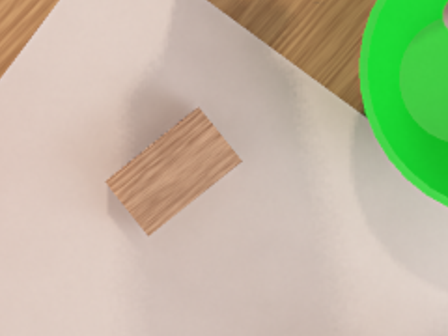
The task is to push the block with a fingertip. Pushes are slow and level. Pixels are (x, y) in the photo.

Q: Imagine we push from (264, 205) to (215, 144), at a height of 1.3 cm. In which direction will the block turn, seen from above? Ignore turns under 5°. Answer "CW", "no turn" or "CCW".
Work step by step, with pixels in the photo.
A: In the photo, it goes mostly up.
The center of mass is at (172, 170).
The push's line passes right of the center of mass.
Pushing up, right of the center of mass, turns it counterclockwise.
Answer: CCW
